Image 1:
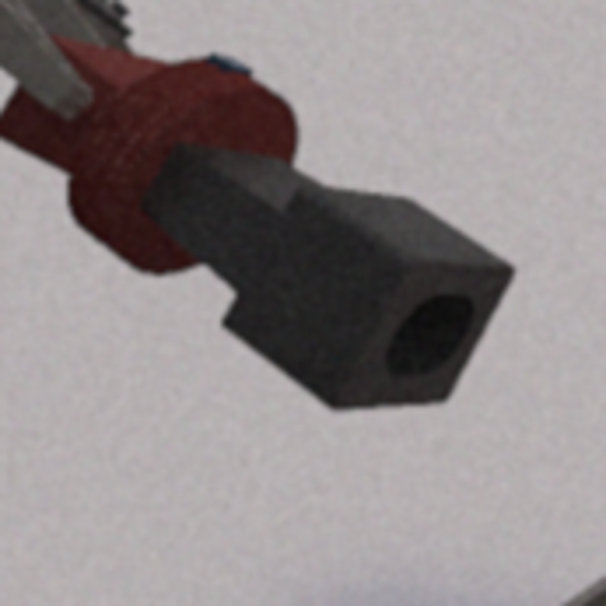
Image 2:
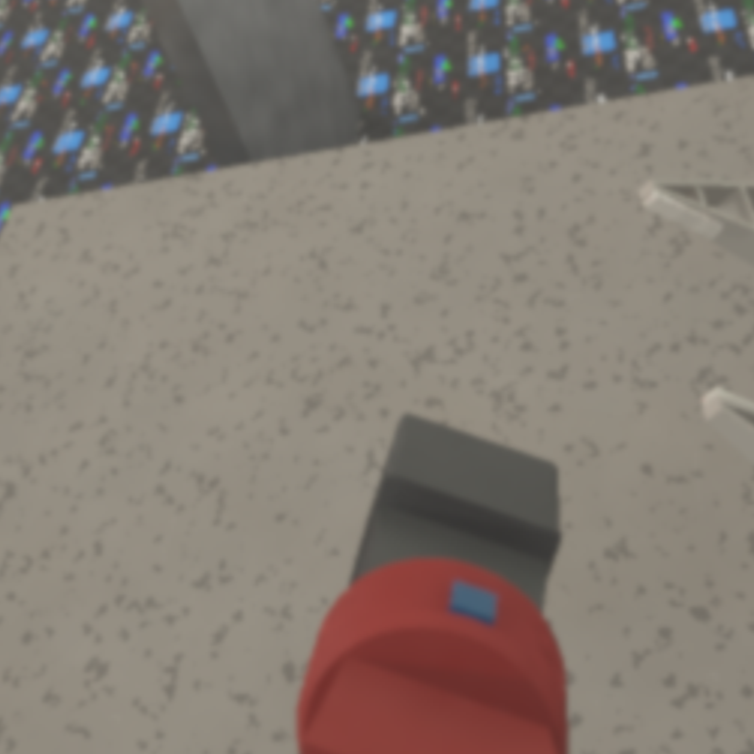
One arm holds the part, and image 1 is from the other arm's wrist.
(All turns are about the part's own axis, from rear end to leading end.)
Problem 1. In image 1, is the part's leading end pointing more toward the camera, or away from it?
toward

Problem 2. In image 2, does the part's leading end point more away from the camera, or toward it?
away

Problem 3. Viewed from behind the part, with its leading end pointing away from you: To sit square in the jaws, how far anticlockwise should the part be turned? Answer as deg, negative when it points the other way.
17.0
